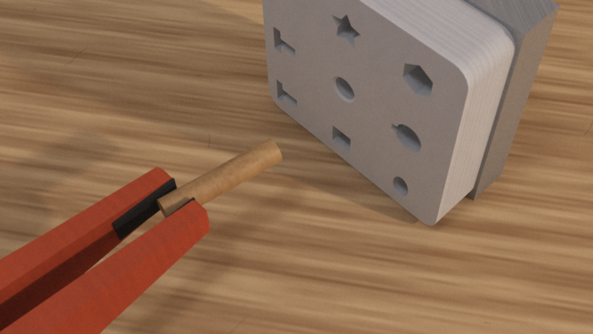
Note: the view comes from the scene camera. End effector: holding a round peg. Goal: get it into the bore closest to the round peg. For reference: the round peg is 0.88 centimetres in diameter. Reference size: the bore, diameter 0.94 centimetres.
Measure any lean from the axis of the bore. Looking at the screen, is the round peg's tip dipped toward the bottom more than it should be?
Yes
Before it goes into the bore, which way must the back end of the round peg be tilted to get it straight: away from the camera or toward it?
The back end must be tilted 5° toward the camera.
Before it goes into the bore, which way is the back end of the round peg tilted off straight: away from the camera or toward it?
The back end is tilted 5° away from the camera.
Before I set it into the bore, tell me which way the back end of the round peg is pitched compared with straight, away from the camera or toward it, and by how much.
Away from the camera by 5°
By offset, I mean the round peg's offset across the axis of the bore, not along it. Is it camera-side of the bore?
No.
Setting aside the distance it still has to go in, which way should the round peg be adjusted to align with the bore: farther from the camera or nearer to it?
Nearer
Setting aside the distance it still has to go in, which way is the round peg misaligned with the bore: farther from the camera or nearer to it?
Farther
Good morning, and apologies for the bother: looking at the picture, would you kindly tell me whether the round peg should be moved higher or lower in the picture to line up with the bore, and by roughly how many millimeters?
Higher, by 1.9 mm
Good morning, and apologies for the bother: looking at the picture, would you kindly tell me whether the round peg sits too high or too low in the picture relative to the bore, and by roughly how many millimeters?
Too low, by 1.9 mm
